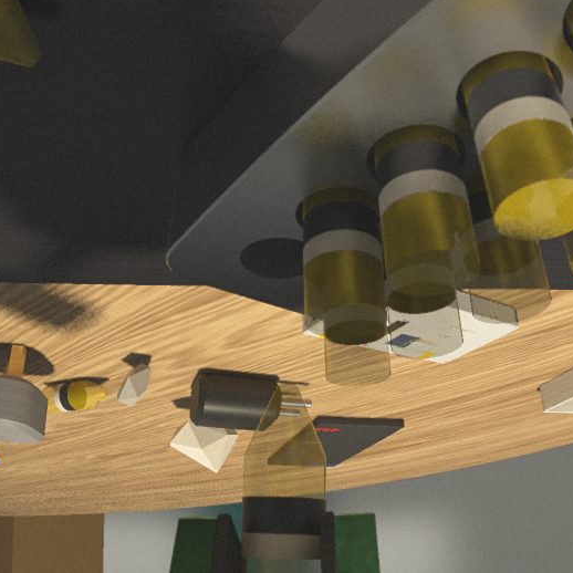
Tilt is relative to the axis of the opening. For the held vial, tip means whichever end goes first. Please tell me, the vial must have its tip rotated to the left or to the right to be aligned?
To the left.

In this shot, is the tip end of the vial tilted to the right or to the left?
It's tilted to the right.

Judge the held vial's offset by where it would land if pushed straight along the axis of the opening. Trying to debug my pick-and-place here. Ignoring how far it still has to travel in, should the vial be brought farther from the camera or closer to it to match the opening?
Farther

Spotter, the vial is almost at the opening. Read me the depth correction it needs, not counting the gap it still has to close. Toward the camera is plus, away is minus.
-7.9 mm

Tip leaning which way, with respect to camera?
Toward the camera.

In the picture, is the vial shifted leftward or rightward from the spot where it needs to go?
It's shifted rightward.

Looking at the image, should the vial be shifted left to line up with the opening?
Yes
